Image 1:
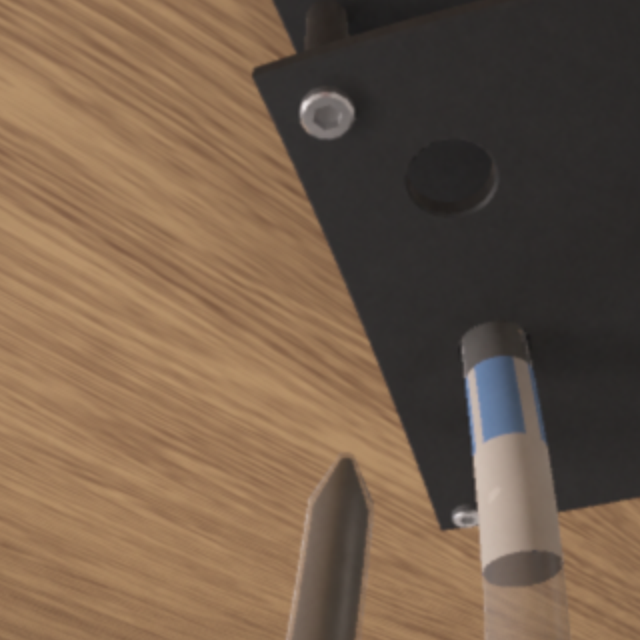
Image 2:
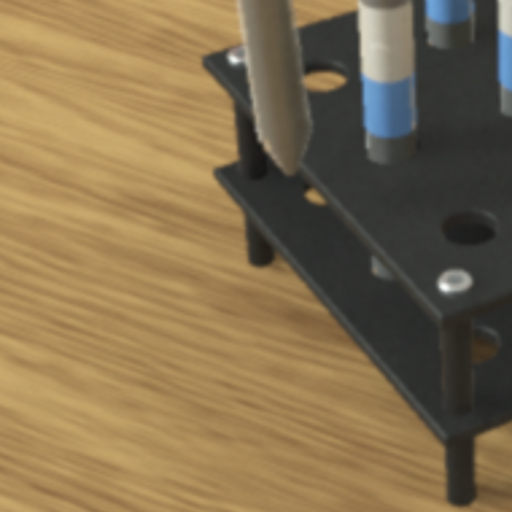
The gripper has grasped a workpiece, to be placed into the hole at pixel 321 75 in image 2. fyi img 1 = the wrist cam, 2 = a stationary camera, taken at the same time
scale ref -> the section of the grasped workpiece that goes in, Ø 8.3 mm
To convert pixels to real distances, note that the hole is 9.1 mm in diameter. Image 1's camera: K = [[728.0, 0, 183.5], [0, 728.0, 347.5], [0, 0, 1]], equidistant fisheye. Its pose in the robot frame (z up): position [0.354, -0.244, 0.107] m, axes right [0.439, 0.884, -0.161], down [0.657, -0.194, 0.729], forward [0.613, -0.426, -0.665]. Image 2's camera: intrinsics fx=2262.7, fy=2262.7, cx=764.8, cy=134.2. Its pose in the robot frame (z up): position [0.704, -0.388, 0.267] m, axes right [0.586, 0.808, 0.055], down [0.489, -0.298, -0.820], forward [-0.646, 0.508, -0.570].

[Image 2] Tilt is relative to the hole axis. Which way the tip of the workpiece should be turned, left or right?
It should be turned to the left.

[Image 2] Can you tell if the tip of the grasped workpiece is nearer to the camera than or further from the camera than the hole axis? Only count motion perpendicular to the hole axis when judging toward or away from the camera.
Nearer

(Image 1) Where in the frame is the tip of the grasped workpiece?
x=346, y=456

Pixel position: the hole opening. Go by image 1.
x=452, y=179

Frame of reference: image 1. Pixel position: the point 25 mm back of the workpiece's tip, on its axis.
x=324, y=635

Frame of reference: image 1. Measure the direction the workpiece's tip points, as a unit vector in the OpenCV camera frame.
[0.22, -0.72, 0.66]

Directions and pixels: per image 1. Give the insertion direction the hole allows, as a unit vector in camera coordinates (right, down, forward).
[0.16, -0.73, 0.67]

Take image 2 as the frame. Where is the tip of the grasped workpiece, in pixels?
x=291, y=171

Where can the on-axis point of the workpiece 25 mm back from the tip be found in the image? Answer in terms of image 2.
x=270, y=39

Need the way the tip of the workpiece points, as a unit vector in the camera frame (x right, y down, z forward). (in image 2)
[0.01, 0.82, 0.57]

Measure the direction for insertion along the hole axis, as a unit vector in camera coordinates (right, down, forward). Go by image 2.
[-0.06, 0.82, 0.57]

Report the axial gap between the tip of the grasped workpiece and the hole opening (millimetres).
7.3 mm

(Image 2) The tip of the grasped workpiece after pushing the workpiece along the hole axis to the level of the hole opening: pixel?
x=294, y=208

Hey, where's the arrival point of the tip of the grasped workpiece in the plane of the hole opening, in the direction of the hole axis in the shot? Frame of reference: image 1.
x=347, y=412
